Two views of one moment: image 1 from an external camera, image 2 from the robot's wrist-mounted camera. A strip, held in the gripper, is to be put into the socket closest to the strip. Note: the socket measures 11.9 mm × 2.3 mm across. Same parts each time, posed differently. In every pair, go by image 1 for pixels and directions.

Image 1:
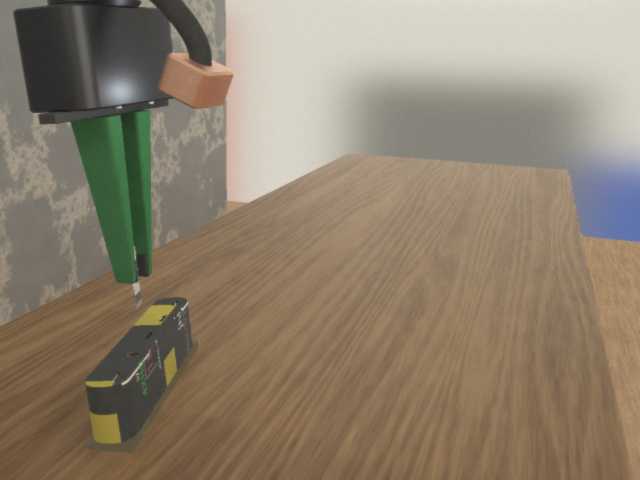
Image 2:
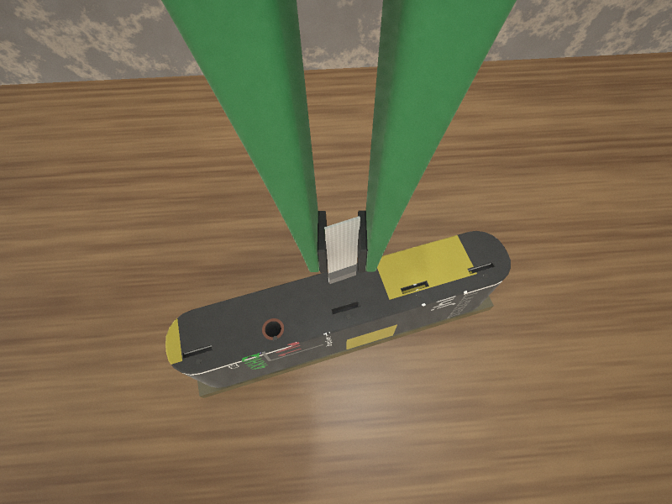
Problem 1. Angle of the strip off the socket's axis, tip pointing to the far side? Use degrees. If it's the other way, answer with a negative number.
0
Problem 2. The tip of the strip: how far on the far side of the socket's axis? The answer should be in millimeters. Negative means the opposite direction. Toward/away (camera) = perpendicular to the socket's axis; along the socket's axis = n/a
1.8
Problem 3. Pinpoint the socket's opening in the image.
[149, 335]
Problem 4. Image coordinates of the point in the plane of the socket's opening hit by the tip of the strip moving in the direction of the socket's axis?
[142, 335]
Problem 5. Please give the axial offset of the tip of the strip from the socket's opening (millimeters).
21.5 mm

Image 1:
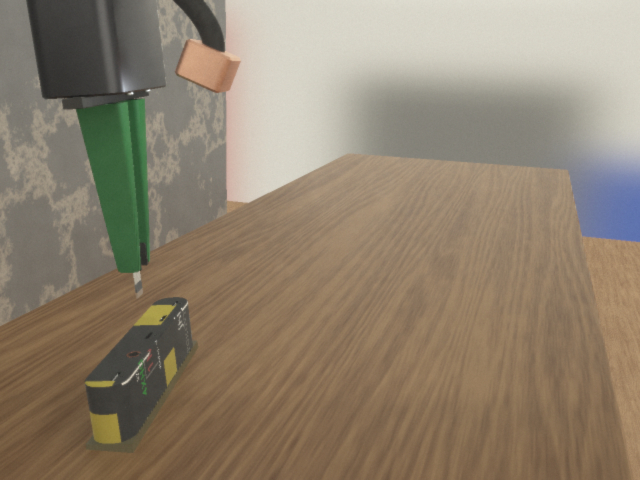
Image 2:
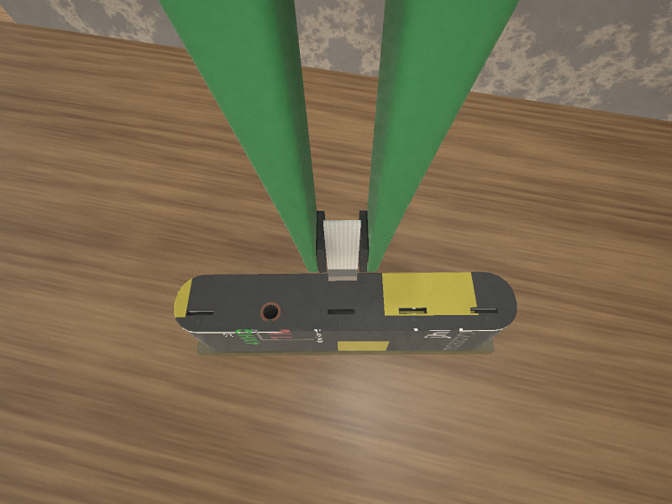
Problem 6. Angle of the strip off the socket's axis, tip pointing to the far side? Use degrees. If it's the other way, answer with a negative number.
0
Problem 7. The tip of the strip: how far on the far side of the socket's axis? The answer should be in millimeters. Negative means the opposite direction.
1.8
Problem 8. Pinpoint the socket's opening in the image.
[149, 335]
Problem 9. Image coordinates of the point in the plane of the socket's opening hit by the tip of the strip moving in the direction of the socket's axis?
[145, 334]
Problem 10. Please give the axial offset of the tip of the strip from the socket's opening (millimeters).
29.2 mm

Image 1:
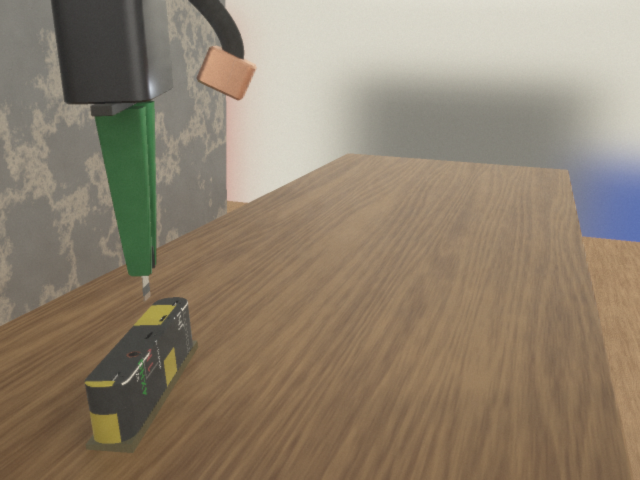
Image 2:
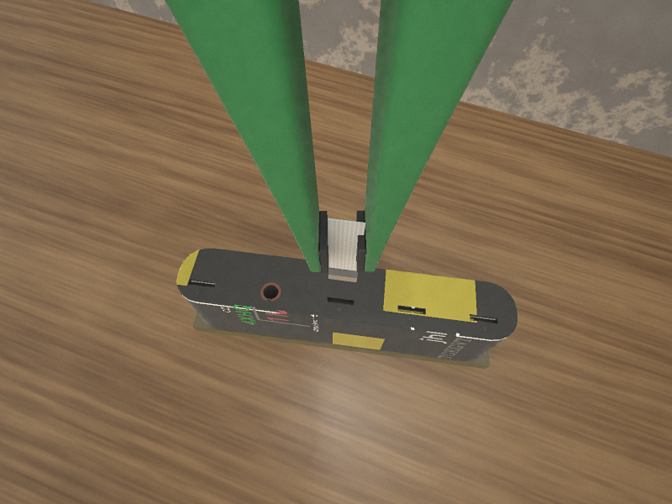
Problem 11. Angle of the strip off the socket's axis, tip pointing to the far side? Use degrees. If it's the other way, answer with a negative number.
1
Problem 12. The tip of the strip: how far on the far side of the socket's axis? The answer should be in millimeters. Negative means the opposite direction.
-0.6
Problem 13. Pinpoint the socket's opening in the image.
[149, 335]
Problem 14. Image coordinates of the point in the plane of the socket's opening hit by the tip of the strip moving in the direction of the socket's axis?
[152, 335]
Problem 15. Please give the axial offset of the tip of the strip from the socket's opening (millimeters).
27.1 mm

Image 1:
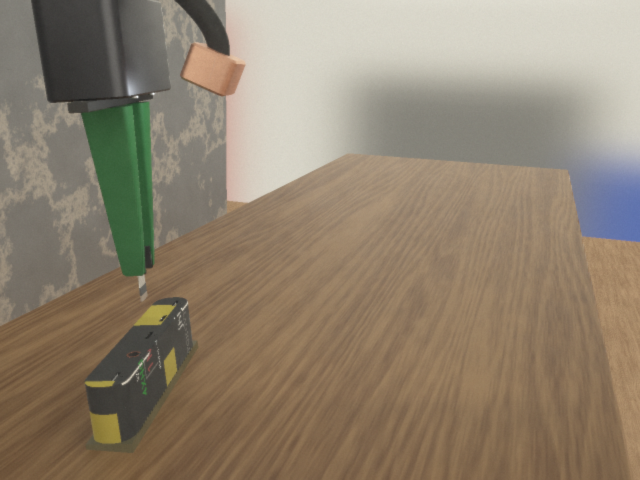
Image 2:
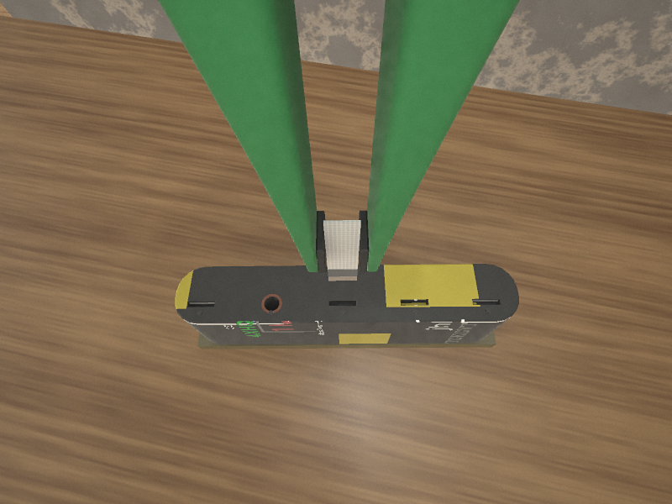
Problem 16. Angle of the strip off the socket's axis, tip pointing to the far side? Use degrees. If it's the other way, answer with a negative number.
0
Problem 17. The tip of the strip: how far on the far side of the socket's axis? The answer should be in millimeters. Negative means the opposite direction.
0.0
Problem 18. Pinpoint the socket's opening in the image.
[149, 335]
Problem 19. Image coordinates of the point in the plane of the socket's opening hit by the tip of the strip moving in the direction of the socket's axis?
[149, 335]
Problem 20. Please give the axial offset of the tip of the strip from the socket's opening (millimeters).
27.0 mm
